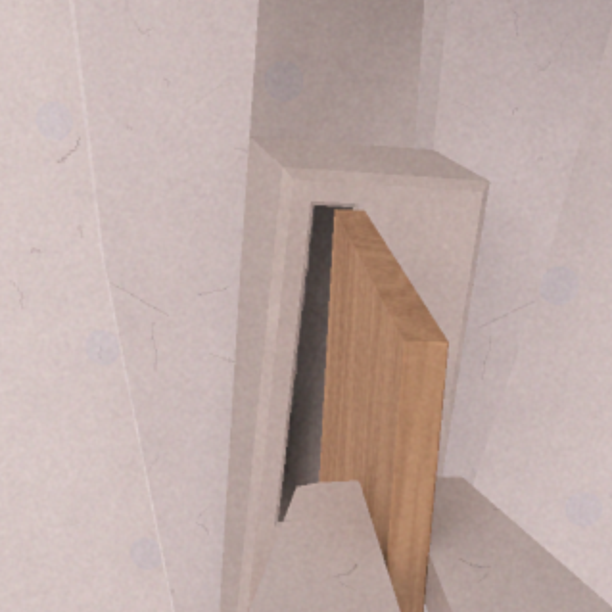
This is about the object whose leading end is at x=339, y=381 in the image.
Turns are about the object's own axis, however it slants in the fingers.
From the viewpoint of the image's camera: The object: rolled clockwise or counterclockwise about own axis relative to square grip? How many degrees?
4° clockwise
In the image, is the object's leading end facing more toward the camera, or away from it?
Away
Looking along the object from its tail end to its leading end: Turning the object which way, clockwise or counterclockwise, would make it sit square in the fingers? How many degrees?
4° counterclockwise
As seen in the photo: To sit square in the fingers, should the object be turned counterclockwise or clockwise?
Counterclockwise
